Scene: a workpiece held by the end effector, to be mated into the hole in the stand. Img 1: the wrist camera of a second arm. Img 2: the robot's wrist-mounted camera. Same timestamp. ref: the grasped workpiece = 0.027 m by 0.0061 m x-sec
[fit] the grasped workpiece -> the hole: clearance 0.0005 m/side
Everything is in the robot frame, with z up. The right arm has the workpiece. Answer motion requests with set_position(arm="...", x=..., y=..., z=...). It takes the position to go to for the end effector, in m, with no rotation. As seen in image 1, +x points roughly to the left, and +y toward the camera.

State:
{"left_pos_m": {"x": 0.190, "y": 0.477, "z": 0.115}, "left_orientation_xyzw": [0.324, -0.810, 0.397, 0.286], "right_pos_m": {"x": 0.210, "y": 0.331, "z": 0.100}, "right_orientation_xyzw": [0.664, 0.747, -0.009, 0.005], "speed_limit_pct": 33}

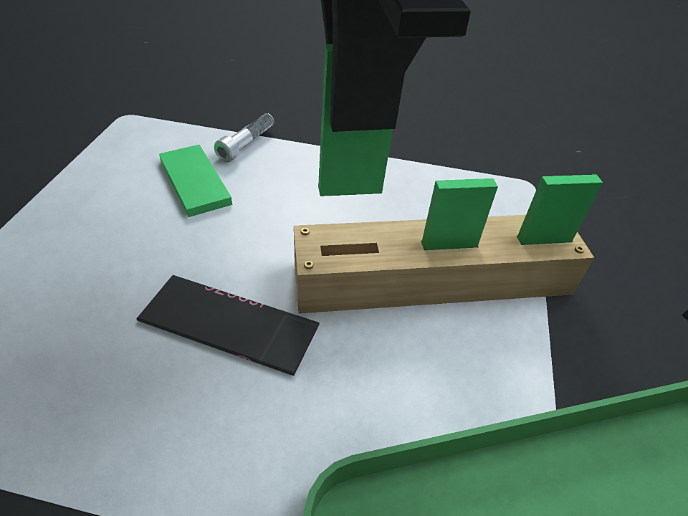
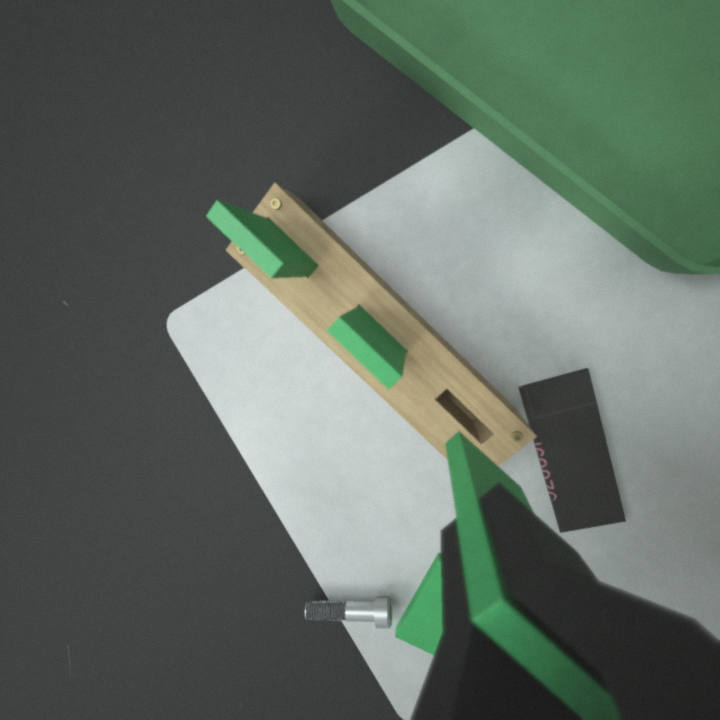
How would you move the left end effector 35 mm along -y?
set_position(arm="left", x=0.190, y=0.442, z=0.115)

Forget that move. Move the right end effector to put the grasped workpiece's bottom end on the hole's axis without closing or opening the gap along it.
set_position(arm="right", x=0.208, y=0.331, z=0.100)

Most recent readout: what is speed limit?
33%
